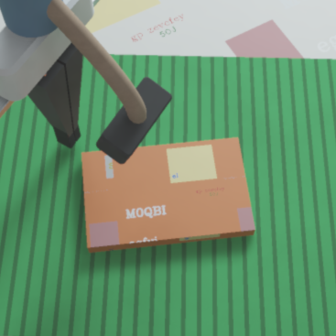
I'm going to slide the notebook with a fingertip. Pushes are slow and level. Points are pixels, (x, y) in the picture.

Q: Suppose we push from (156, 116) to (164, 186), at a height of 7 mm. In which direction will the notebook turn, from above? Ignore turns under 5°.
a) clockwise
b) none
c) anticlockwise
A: b
